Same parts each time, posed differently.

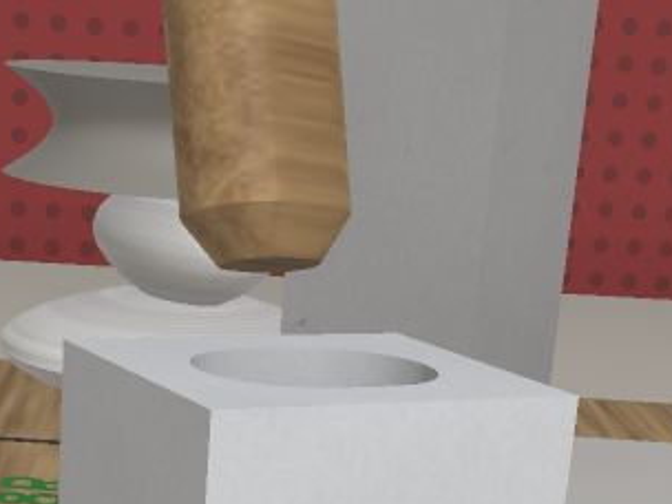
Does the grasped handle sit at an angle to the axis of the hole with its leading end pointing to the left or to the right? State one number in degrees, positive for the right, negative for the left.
+9
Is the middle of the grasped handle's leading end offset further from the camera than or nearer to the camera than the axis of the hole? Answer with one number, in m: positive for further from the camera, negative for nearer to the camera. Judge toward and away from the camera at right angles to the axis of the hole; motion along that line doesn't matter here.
+0.0009
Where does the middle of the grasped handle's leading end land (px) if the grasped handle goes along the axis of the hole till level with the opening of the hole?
(263, 361)
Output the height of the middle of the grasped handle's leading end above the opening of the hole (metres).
0.0081

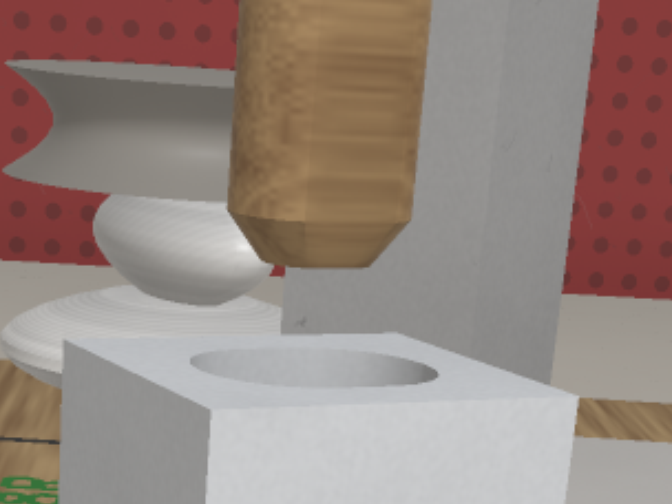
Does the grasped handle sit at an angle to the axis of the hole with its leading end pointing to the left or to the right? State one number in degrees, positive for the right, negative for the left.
0
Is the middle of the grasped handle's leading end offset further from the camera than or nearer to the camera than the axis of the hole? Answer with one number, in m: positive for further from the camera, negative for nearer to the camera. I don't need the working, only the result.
+0.0013
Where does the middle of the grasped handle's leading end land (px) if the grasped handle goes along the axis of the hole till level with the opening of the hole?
(307, 363)
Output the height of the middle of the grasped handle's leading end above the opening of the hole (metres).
0.0085

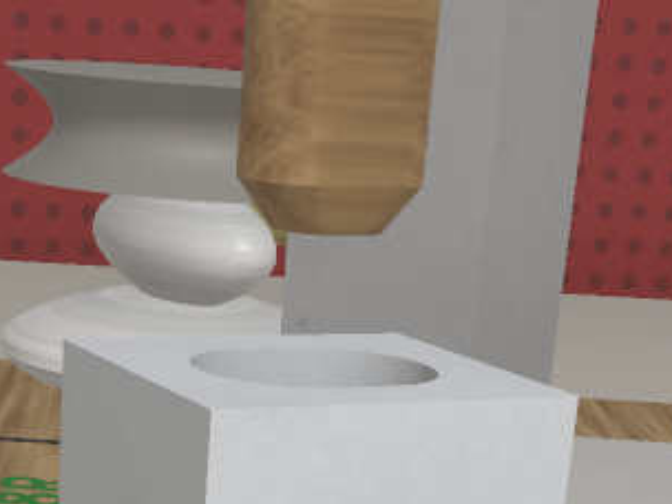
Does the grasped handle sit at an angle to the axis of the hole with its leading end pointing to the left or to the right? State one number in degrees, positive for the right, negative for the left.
0
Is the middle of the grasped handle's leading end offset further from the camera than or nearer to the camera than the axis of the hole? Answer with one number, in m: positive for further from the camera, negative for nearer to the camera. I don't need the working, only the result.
0.0000
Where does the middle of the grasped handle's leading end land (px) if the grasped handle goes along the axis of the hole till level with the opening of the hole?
(314, 366)
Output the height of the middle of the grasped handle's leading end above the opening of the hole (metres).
0.0114

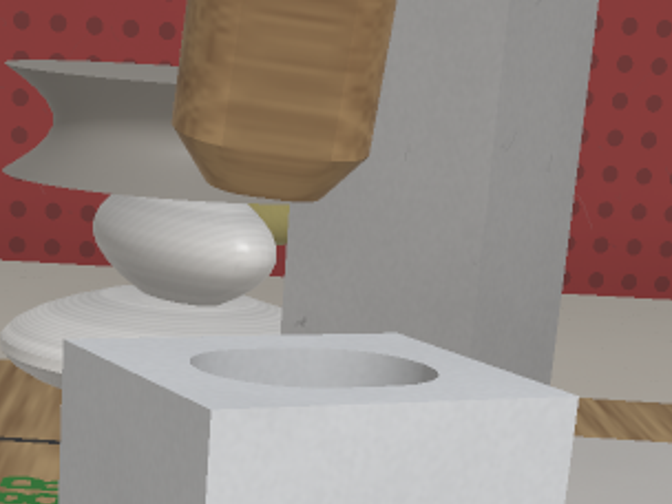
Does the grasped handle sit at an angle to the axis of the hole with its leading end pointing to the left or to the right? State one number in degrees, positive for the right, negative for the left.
-5
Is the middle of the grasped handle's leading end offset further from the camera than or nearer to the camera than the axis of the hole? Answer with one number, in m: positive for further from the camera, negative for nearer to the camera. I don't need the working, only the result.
-0.0031
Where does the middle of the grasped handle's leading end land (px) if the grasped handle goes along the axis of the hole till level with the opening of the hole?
(251, 368)
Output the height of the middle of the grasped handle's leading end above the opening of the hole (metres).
0.0147

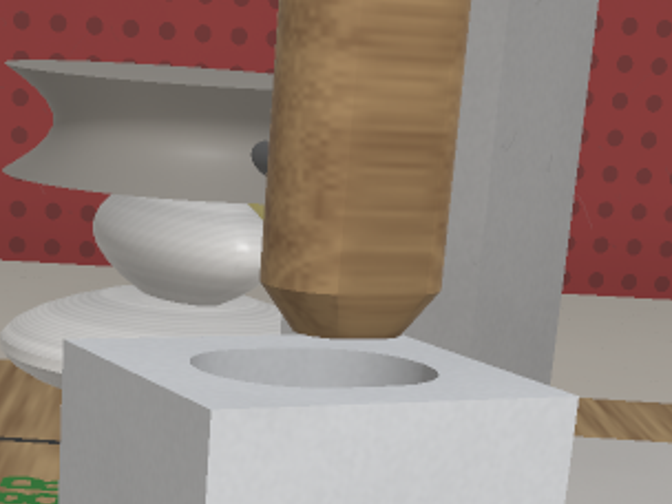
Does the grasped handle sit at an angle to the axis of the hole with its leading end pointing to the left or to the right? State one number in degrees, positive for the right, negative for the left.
0
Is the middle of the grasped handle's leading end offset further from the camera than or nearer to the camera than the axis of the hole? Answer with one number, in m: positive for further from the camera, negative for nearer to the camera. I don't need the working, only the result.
+0.0016
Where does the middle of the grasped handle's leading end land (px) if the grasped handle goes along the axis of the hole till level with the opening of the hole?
(343, 365)
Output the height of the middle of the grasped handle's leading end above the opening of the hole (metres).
0.0029

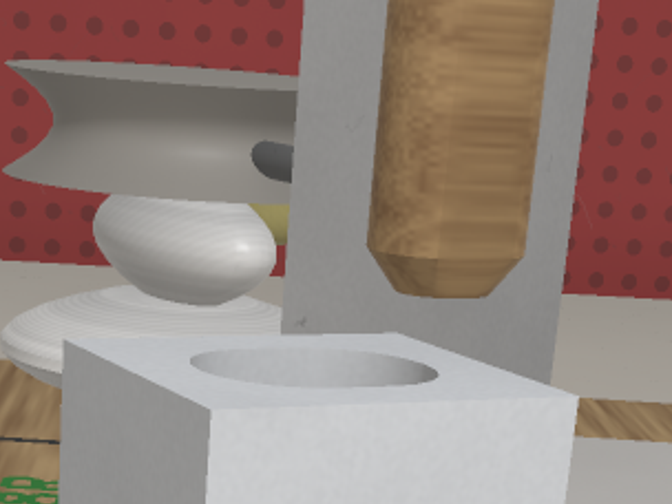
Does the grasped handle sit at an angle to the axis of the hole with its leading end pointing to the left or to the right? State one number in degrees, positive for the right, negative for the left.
0
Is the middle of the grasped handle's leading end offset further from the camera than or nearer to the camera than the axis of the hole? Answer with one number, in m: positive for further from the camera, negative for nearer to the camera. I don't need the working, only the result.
+0.0278
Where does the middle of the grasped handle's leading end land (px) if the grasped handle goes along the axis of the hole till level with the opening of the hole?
(437, 325)
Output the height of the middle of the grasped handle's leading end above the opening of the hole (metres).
0.0032

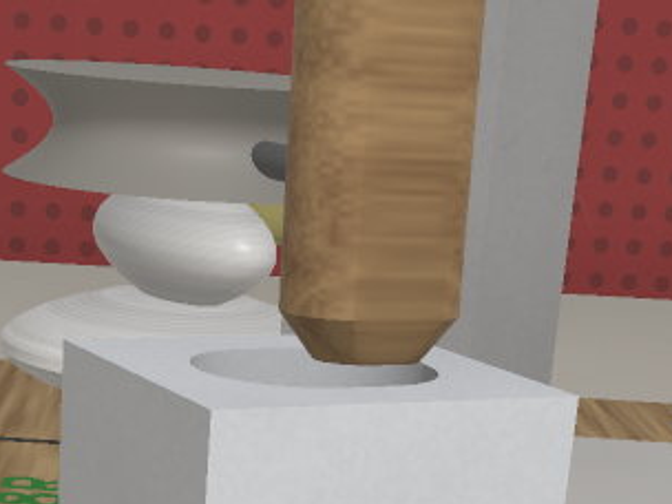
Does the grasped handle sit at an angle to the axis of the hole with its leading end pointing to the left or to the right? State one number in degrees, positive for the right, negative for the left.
+1
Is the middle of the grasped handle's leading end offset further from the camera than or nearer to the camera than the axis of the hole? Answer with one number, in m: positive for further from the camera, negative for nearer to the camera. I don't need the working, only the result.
+0.0027
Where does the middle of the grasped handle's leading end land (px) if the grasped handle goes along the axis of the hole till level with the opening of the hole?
(365, 365)
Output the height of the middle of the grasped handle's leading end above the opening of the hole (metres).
0.0005

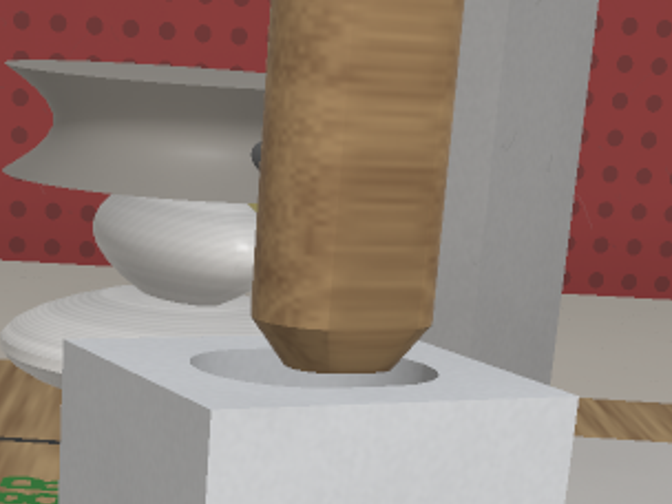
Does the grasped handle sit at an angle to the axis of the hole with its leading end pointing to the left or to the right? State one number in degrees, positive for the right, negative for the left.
0
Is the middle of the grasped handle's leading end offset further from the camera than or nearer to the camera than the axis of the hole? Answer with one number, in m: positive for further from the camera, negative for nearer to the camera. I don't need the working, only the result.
+0.0002
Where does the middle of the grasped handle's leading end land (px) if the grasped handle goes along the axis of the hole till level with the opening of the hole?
(337, 368)
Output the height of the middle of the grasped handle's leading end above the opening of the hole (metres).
0.0002
